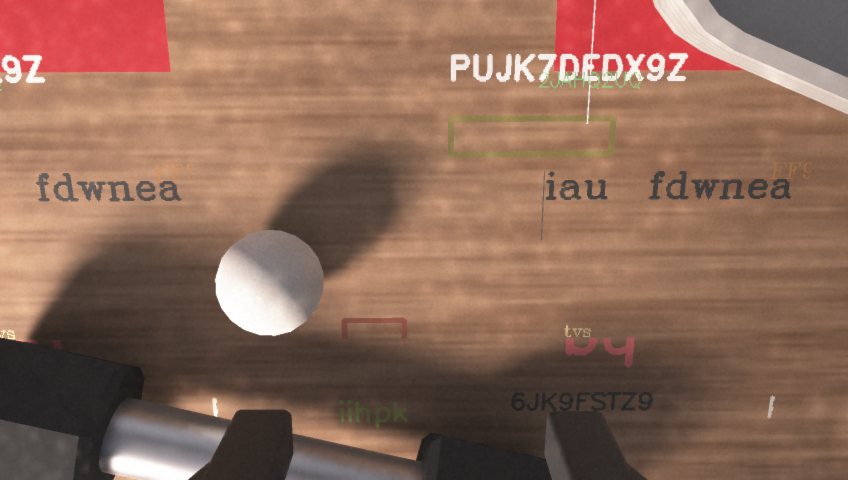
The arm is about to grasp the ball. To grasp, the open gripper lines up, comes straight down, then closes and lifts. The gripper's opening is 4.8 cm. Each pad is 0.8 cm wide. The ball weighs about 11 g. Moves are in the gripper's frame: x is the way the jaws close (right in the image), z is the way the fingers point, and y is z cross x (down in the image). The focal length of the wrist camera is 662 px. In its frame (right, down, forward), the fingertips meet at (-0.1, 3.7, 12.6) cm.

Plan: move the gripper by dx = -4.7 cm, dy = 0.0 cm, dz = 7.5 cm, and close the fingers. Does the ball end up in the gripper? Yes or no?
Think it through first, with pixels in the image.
Open fingertips: (182, 293) and (343, 294)
Their height above the table: 2.7 cm
Way in: clear.
The fingers overlap it by 0.6 cm from their tips.
They meet a corner or a slope.
That's too steep for friction to hold.
Answer: No
